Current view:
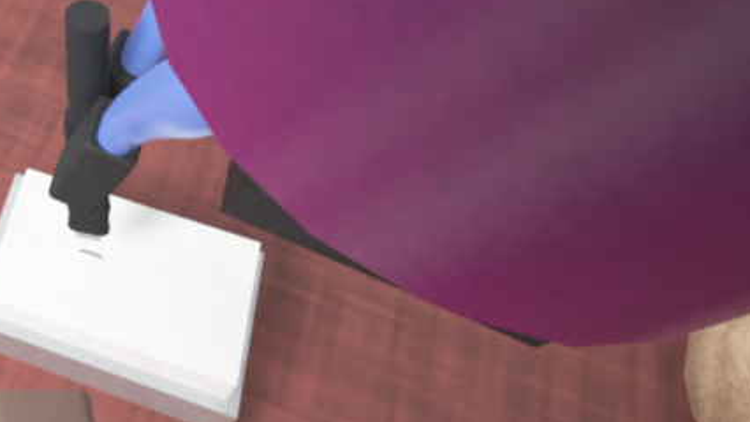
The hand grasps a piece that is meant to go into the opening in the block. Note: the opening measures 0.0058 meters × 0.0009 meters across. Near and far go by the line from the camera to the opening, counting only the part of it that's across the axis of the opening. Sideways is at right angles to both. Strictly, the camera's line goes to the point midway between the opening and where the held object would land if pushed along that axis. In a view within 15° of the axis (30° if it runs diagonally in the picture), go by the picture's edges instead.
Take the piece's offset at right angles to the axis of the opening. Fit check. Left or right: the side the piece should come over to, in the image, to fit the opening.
Right

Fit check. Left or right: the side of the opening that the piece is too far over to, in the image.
Left

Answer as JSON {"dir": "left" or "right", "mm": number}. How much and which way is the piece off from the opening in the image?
{"dir": "left", "mm": 2}

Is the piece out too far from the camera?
No

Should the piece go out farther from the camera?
Yes

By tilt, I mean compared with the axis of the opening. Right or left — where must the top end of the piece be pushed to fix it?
It must be pushed to the right.

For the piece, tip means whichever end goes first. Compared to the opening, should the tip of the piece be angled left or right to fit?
Left.
